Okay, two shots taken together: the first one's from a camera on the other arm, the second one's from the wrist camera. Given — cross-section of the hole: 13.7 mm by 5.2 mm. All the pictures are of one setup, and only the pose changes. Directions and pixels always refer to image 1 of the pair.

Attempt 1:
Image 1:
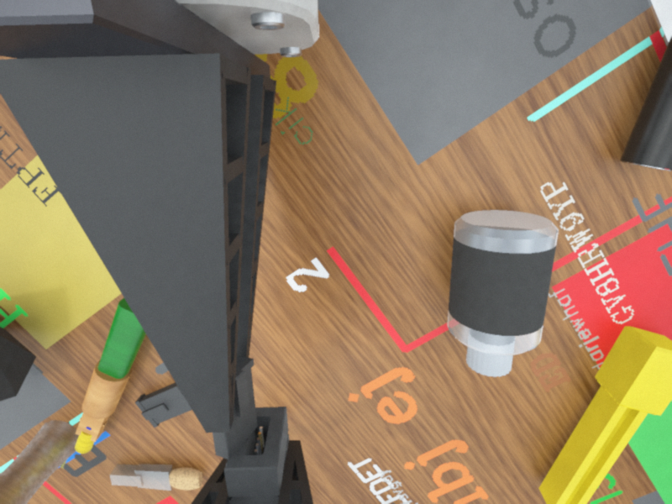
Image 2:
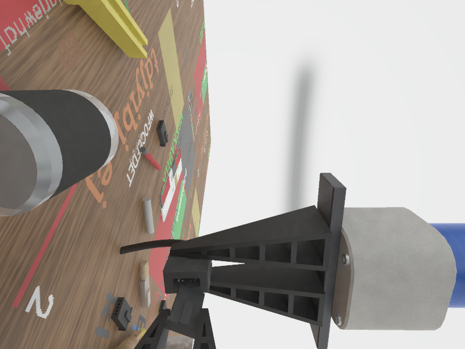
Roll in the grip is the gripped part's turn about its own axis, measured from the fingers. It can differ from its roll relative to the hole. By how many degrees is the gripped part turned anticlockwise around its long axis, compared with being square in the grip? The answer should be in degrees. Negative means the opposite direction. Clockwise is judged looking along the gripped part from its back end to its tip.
-23.6
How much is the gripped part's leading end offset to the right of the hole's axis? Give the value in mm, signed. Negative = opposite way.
-6

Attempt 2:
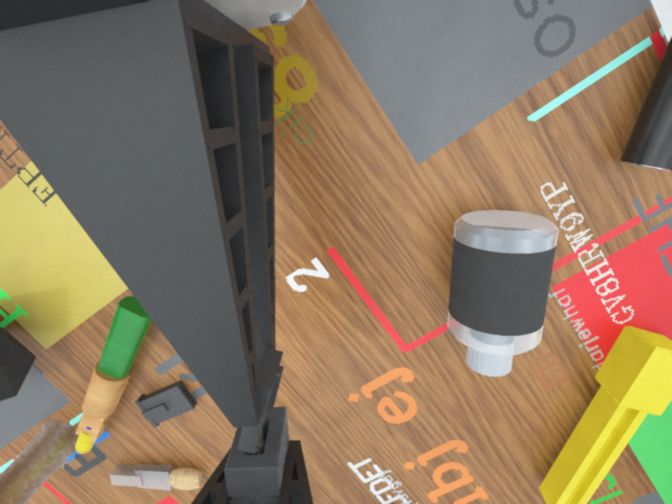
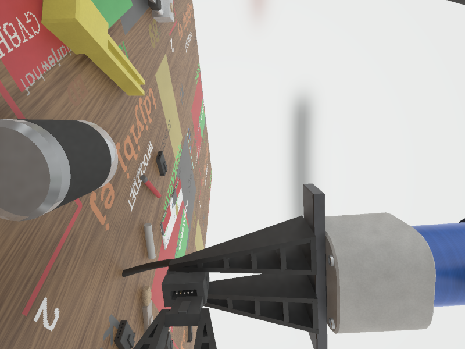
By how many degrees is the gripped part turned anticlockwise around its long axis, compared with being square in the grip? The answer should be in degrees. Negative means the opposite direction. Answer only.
0.1
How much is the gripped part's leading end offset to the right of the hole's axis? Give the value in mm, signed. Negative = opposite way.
-1

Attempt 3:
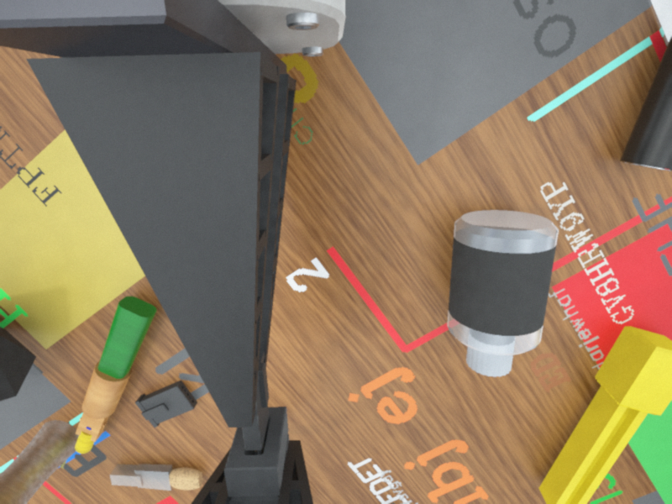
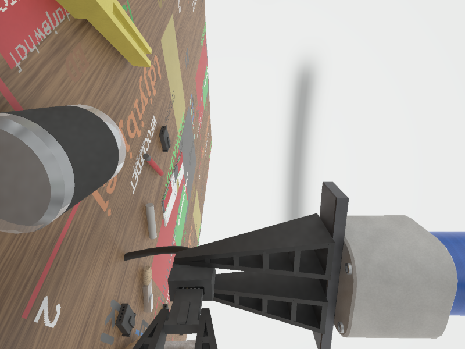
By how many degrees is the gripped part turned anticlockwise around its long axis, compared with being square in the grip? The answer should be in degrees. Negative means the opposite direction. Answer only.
0.0
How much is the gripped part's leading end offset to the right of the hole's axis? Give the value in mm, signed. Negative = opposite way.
0

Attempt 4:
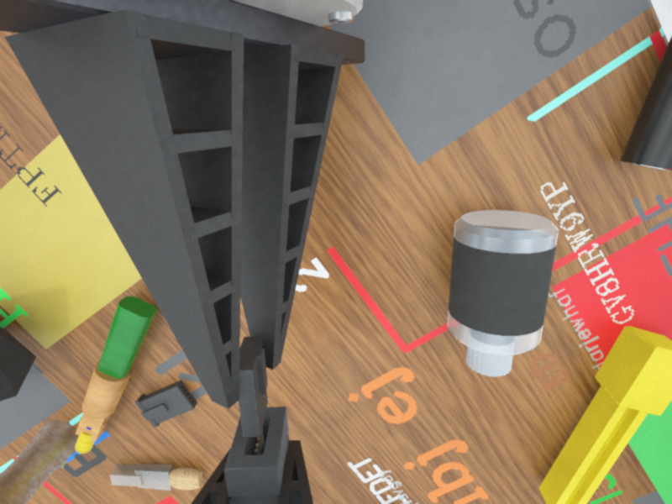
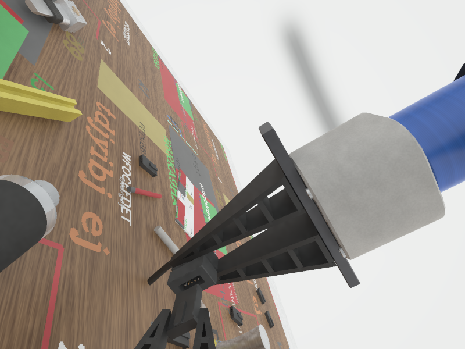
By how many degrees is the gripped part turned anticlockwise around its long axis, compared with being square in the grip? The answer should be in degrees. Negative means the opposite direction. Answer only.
30.3
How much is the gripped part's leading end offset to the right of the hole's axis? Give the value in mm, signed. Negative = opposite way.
0
